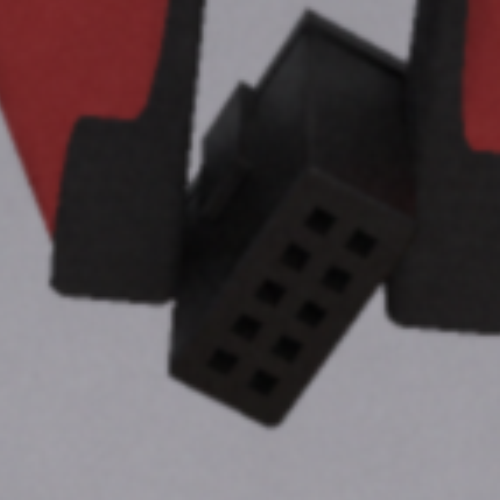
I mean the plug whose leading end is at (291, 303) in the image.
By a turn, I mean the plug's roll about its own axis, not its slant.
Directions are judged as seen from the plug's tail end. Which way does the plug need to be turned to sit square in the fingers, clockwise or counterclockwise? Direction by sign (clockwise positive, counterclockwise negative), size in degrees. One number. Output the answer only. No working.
25.2
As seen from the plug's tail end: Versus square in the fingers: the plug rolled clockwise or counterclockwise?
Counterclockwise
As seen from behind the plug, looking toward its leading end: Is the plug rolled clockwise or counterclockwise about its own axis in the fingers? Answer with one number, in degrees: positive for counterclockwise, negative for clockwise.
25.2
